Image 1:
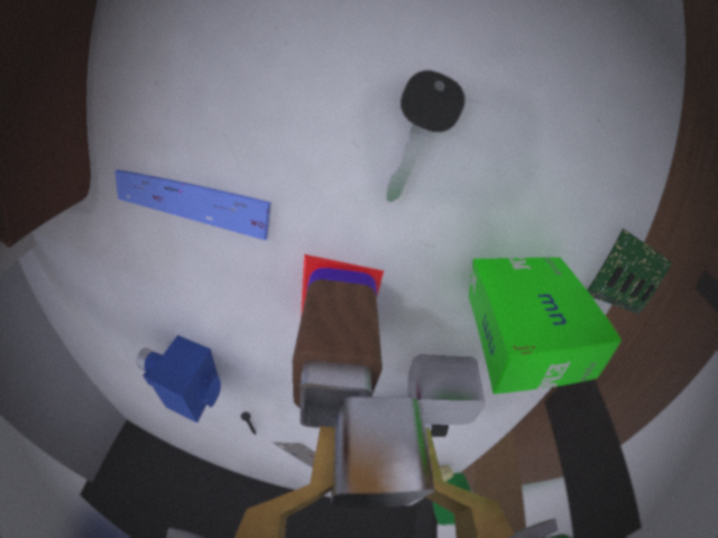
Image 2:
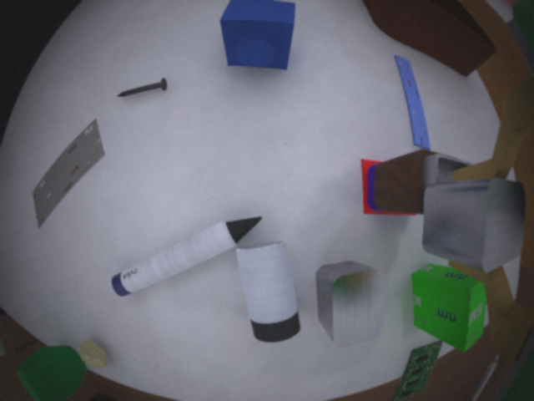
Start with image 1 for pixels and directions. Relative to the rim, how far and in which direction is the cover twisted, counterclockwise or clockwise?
It's twisted 3° counterclockwise.

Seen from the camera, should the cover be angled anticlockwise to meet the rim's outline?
No

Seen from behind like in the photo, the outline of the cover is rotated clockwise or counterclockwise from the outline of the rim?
counterclockwise

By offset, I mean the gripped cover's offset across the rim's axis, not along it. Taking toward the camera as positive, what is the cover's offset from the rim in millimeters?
-7.4 mm

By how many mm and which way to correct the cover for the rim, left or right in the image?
14.9 mm left

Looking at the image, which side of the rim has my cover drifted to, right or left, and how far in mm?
Right, 14.9 mm

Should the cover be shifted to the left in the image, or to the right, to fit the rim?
It should be shifted to the left.
